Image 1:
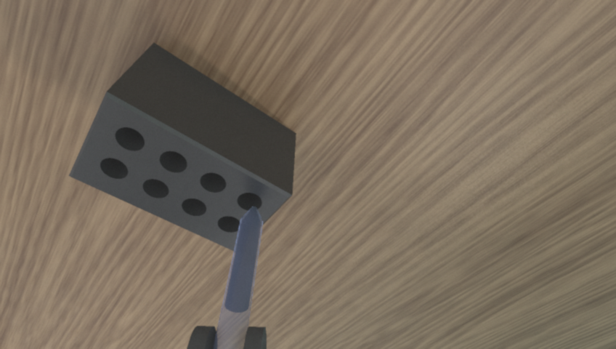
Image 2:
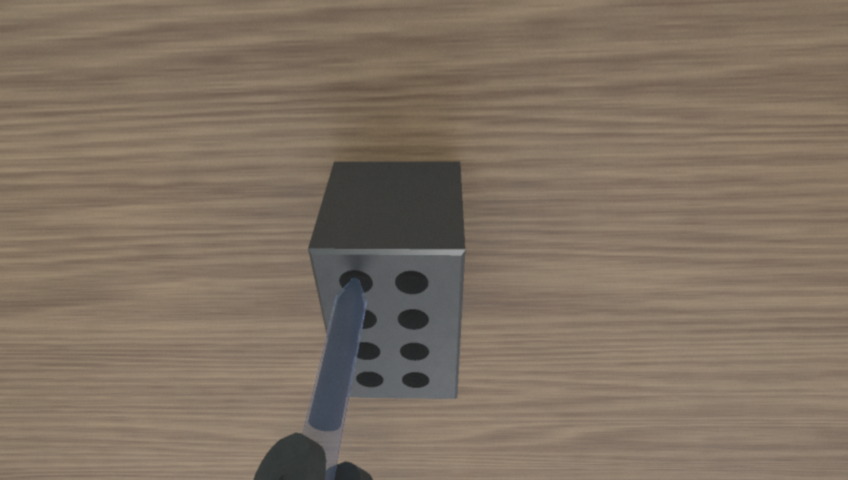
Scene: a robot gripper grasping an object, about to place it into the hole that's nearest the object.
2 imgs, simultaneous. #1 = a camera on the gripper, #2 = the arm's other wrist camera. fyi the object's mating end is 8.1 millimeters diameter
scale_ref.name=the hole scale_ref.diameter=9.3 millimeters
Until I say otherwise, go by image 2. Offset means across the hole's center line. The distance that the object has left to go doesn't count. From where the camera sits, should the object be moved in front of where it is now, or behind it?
behind
